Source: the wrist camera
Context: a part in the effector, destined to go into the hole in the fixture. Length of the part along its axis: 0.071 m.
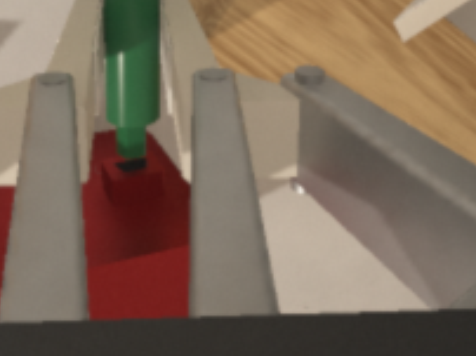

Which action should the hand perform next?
Shift the part 1 mm to the near side. Then slide it straight in.
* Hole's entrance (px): [132, 165]
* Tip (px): [133, 154]
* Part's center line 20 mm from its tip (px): [132, 79]
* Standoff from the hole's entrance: 2 mm
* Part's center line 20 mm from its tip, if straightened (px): [132, 79]
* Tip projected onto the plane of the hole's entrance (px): [133, 162]
